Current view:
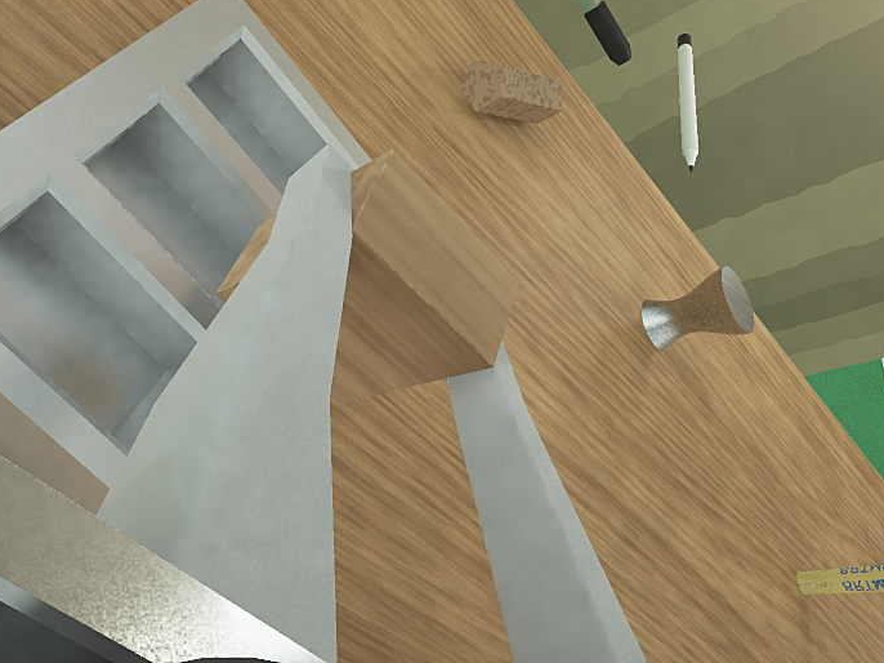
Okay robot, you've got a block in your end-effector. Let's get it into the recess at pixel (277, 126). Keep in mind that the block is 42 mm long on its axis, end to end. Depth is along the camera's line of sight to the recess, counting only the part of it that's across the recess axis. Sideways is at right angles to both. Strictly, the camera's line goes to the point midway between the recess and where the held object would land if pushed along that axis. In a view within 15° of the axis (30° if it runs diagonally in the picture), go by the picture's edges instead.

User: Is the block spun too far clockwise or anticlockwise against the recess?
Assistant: anticlockwise
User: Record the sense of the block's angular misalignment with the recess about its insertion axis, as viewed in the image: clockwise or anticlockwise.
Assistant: anticlockwise
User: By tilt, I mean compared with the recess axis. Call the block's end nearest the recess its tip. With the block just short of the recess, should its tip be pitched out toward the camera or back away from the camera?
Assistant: Out toward the camera
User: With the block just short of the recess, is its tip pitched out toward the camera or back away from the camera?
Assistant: Back away from the camera
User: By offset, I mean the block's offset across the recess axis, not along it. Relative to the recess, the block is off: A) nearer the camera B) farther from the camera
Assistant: A
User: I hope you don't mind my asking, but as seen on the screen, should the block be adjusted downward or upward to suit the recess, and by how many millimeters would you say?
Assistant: Upward, 38.7 mm
